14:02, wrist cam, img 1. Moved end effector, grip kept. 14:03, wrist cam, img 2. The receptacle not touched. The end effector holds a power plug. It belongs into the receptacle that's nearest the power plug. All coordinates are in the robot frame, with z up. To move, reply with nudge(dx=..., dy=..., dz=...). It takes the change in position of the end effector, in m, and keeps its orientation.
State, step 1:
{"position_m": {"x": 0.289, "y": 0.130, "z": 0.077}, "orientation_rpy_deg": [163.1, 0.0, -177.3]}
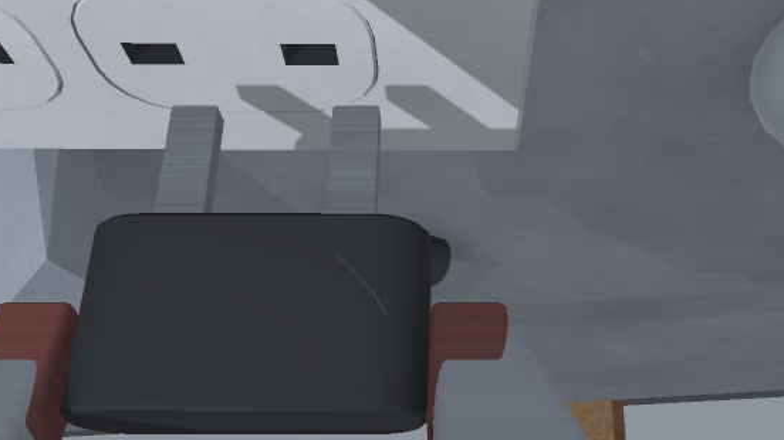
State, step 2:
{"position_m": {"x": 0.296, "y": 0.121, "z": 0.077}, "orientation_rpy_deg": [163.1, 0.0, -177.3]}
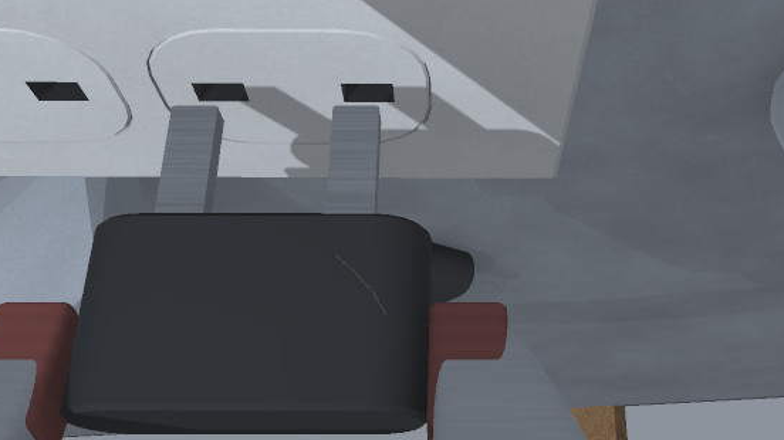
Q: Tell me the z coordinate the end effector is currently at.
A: 0.077

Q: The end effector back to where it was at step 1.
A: nudge(dx=-0.007, dy=0.009, dz=0.000)
